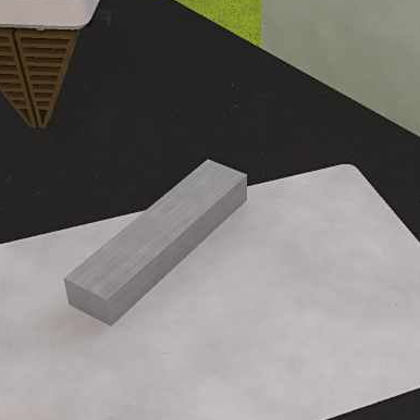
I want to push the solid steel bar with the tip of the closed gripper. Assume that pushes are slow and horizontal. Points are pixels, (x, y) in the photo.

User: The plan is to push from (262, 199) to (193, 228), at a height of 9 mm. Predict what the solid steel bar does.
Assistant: It slides, and turns counterclockwise by about 15° (seen from above).
